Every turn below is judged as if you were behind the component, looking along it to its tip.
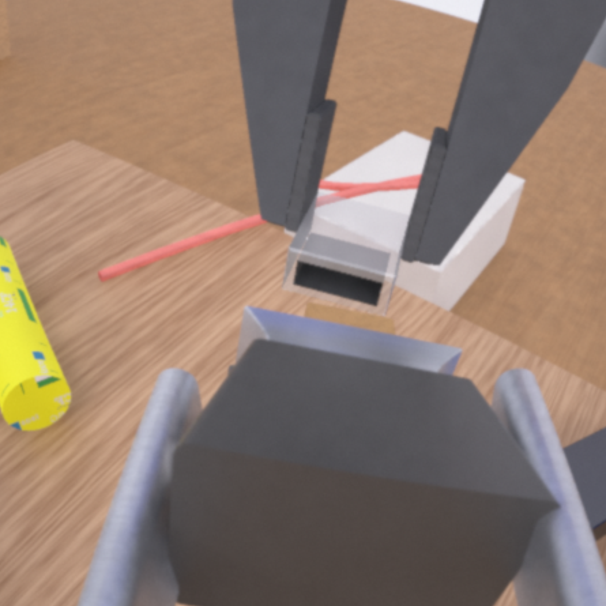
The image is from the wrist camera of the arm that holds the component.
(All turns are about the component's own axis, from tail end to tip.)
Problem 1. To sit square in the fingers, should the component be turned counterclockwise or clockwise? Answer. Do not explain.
counterclockwise
